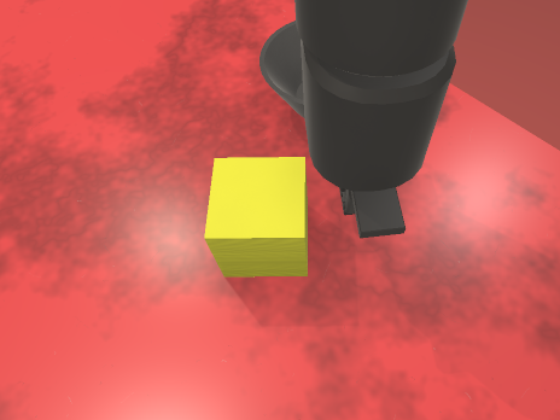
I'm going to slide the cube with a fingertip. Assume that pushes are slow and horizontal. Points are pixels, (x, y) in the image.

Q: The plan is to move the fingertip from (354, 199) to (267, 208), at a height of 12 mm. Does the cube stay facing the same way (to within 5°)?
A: No.
